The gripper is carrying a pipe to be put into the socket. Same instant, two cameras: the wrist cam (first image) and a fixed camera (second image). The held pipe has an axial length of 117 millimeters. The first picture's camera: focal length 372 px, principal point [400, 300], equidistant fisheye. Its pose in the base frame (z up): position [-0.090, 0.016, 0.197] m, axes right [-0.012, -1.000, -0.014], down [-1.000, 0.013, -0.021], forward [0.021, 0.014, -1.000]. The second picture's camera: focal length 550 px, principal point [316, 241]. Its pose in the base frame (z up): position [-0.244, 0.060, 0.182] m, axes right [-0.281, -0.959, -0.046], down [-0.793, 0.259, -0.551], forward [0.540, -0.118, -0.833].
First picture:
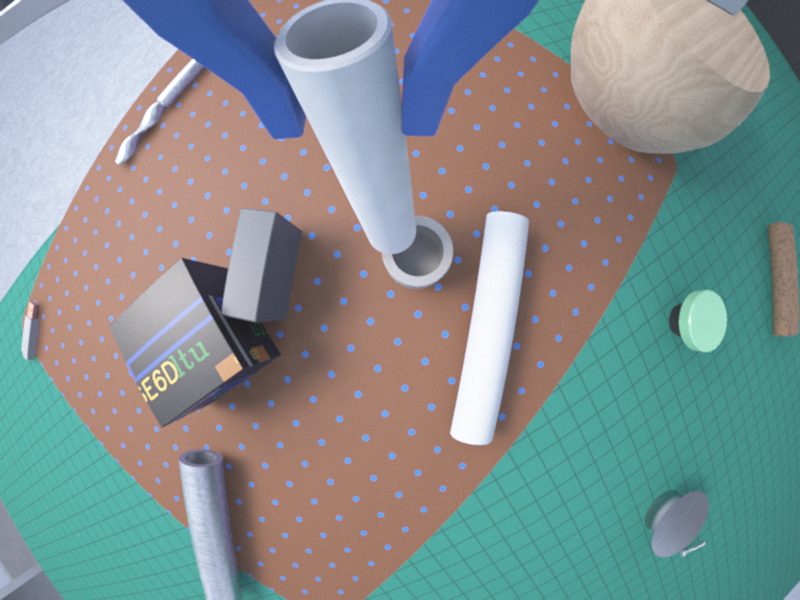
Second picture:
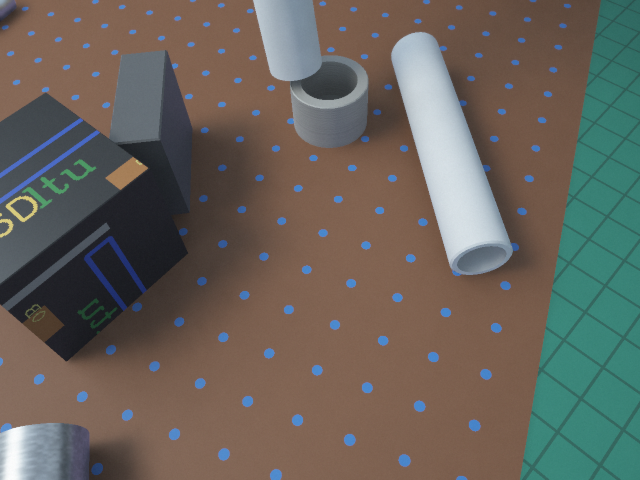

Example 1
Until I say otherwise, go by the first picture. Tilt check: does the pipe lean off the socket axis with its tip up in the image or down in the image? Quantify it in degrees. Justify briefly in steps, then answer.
Tip at [391, 230]
50 mm back along its center line: [377, 181]
If it were straight, that would be at [386, 200]
The difference has a component of 19.0 px up in the image
At about 2.81 px/mm, that's 19.0 / 2.81 = 6.8 mm
Its upper end leans asin(6.8 / 50) = 8° that way, so its tip points down in the image
Final answer: 8 degrees down
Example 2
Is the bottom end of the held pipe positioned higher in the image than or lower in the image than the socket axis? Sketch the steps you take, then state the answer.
Tip at [391, 230], socket at [417, 250]
Gap along the axis ≈ 4.4 mm
Pushed straight in, it lands at [392, 232]
Its miss has a component of 17.9 px up in the image
Scale that way ≈ 2.08 px/mm
Offset = 17.9 / 2.08 = 8.6 mm
Final answer: higher
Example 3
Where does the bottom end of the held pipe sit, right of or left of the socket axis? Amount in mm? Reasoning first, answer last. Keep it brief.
Tip at [391, 230], socket at [417, 250]
Gap along the axis ≈ 4.4 mm
Pushed straight in, it lands at [392, 232]
Its miss has a component of 25.7 px left
Scale that way ≈ 2.12 px/mm
Offset = 25.7 / 2.12 = 12.1 mm
Final answer: 12.1 mm left
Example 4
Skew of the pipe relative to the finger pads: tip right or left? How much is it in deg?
6 degrees right
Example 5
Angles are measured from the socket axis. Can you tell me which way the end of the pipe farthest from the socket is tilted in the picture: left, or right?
Left
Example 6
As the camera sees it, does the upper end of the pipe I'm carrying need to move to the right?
Yes
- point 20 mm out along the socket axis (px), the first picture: [419, 243]
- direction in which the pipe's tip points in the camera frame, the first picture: [0.08, 0.16, 0.98]
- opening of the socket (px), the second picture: [329, 80]
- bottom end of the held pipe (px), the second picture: [295, 65]
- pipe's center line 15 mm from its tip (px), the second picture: [289, 32]
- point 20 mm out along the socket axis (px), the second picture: [327, 40]
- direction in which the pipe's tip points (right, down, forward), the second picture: [0.14, 0.64, 0.76]
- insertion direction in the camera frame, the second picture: [0.05, 0.55, 0.83]
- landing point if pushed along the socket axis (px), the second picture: [296, 73]
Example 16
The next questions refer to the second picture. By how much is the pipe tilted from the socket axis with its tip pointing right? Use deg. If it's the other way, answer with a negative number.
5
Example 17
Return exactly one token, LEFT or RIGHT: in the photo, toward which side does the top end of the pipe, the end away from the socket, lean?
LEFT
